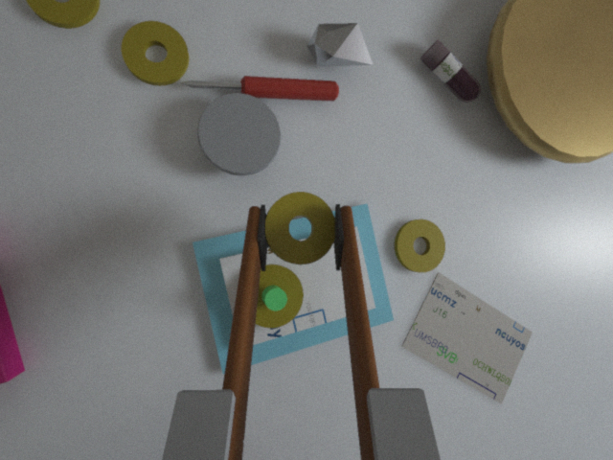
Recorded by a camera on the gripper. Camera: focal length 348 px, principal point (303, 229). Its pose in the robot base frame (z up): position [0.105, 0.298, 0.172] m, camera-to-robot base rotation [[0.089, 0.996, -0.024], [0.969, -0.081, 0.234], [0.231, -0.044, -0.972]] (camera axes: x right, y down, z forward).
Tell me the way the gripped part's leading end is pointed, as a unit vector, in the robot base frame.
[0.00, 0.00, -1.00]
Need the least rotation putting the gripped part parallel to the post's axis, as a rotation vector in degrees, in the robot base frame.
[0, 0, 0]
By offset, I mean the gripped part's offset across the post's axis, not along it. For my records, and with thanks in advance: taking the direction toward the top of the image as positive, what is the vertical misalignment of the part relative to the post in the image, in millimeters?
+36 mm
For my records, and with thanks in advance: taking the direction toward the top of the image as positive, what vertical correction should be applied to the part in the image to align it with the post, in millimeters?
-36 mm
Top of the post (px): (276, 299)
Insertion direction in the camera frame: [-0.23, 0.04, 0.97]
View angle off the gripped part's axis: 13°
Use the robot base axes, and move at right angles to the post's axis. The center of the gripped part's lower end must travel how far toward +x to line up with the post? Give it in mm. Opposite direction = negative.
35
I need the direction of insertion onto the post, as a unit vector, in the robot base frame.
[0.00, 0.00, -1.00]
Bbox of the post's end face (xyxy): [265, 288, 287, 310]
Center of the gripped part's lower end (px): (299, 228)
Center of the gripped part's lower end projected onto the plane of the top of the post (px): (293, 229)
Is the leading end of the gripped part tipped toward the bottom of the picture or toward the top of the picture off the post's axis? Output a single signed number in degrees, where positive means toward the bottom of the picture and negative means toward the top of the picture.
0
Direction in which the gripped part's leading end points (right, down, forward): [-0.23, 0.04, 0.97]
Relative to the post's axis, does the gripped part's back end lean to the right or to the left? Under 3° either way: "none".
none
